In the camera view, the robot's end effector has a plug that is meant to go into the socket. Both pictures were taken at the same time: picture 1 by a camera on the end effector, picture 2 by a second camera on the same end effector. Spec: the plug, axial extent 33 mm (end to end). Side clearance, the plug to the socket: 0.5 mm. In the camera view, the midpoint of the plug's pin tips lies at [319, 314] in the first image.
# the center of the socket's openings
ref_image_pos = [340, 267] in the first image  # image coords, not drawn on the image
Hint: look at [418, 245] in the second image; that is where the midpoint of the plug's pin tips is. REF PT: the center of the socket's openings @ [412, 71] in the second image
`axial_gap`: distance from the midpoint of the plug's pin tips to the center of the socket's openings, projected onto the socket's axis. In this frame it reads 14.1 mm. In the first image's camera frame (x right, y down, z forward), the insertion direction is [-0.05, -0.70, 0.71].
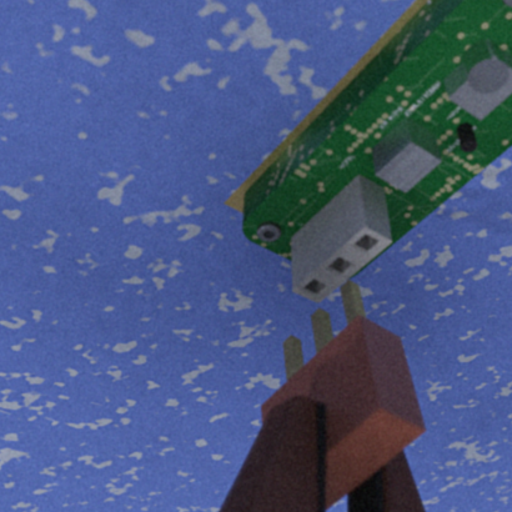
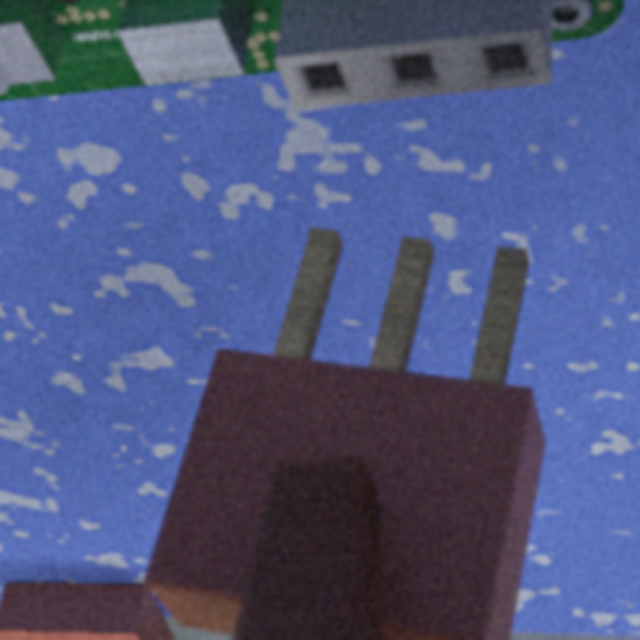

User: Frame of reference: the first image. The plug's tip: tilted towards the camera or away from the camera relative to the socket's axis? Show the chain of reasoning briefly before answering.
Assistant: If it were straight, the plug would be seen about 52° from end-on
It's seen about 44° from end-on
Its rear end leans 52 - 44 = 8° towards the camera, so its tip points away from the camera
Final answer: Away
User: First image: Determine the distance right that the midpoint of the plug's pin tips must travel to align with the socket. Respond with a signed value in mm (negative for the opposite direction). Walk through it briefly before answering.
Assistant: Tip at [319, 314], socket at [340, 267]
Gap along the axis ≈ 14.1 mm
Pushed straight in, it lands at [317, 255]
Its miss has a component of 22.7 px left
Scale that way ≈ 5.16 px/mm
Offset = 22.7 / 5.16 = 4.4 mm
Final answer: 4.4
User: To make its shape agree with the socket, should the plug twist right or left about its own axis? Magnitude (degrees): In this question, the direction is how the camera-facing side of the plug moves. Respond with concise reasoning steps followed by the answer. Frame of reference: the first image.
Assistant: Across its tip, its midline runs from [287, 345] to [353, 282]
Matched to the socket, that would run from [289, 346] to [351, 280]
So it's rolled about 3° right
Final answer: Left, 3°
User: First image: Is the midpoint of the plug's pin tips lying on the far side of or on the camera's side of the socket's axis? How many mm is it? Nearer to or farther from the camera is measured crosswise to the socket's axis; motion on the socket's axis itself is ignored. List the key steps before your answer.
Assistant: The first image: tip at [319, 314], socket at [340, 267]
The second image: tip at [418, 245], socket at [412, 71]
Let g be the gap along the axis, d the offset away from the first image's camera, and s the offset to the right in the first image
s ≈ -4.4 mm
In the first image it looks 8.1 mm out along the axis: 0.76 g + 0.66 d + 0.01 s = 8.1
In the second image it looks 14.3 mm out along the axis: 0.76 g - 0.54 d - 0.36 s = 14.3
Solving: g = 14.0 mm, d = -3.8 mm
Final answer: Camera's side, 3.8 mm
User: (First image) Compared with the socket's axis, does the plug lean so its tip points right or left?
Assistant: Left
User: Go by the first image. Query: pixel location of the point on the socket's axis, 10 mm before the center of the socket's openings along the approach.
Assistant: [343, 307]
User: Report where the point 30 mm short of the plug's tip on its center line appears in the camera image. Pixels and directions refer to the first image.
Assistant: [342, 454]
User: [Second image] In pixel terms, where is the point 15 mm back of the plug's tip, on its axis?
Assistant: [377, 409]
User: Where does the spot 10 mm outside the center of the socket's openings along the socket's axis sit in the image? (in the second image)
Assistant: [405, 163]
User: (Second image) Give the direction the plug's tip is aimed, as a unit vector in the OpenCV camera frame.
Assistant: [0.24, -0.79, 0.56]
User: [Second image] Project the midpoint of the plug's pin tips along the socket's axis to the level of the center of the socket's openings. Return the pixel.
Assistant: [427, 113]
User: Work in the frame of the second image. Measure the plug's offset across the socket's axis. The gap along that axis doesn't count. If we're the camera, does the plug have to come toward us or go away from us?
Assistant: toward us
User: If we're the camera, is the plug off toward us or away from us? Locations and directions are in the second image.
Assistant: away from us
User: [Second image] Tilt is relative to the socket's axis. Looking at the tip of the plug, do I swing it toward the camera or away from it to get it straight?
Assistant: Away
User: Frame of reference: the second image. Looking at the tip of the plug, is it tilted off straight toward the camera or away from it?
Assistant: Toward
